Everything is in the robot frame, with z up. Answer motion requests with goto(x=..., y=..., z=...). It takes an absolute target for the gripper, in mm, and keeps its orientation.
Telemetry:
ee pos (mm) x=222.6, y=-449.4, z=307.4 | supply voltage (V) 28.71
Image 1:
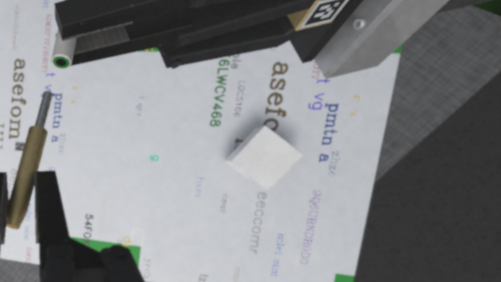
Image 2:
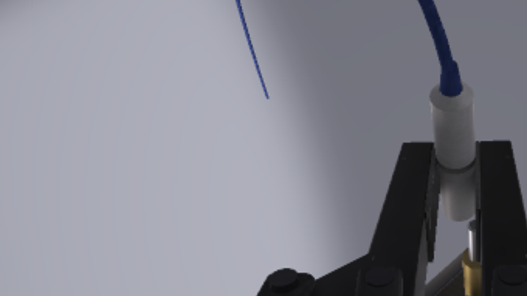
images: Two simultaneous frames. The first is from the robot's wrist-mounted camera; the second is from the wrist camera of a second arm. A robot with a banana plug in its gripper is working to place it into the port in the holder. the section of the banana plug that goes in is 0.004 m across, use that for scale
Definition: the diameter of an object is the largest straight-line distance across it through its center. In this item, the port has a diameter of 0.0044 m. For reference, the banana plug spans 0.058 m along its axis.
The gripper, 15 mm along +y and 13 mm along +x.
goto(x=235.6, y=-434.4, z=307.4)

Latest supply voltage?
28.71 V
